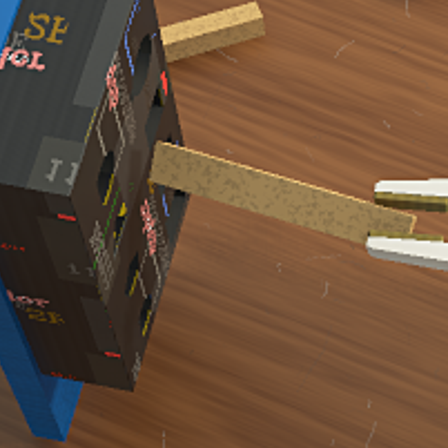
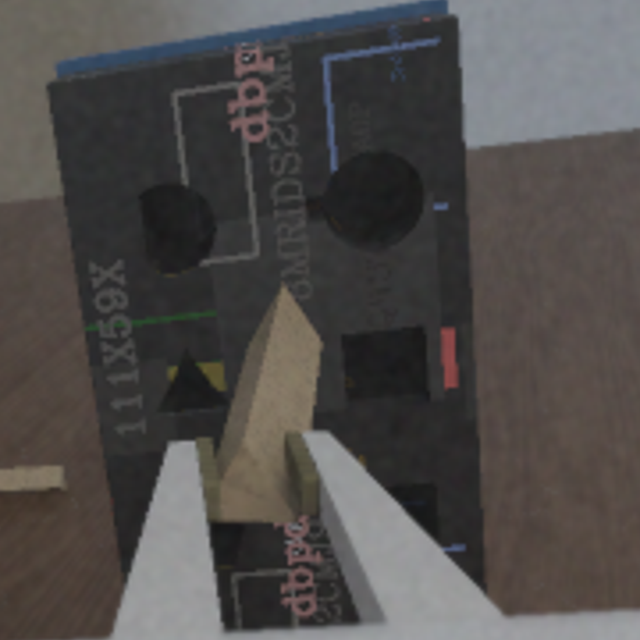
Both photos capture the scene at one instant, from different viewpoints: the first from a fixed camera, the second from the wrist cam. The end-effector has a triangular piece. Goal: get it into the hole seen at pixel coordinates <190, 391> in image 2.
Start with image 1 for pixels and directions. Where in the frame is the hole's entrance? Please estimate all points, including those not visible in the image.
(119, 230)
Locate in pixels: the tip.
(157, 154)
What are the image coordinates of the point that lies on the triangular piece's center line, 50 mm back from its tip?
(349, 211)
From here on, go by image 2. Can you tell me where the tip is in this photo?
(284, 323)
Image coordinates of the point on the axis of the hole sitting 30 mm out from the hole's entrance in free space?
(181, 450)
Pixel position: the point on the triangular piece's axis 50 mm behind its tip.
(258, 442)
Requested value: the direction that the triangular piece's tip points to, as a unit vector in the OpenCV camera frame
[0.23, -0.41, 0.88]
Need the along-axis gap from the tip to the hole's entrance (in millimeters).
6 mm
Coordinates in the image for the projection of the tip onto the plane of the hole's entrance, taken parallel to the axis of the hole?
(283, 314)
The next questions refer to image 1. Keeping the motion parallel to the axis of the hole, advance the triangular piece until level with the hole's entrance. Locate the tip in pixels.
(132, 150)
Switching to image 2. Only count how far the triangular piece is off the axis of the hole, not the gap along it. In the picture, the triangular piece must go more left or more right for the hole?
More left
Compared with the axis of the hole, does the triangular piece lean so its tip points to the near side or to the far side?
near side
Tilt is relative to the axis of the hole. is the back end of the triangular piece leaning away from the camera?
yes
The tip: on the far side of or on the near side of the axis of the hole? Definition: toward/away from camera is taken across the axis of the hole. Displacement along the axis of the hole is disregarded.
near side
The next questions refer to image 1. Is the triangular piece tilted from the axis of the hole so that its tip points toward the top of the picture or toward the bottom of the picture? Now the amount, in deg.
up, 5.9 deg
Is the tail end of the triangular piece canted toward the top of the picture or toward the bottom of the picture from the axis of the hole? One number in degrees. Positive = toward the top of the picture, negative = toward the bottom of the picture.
-5.9
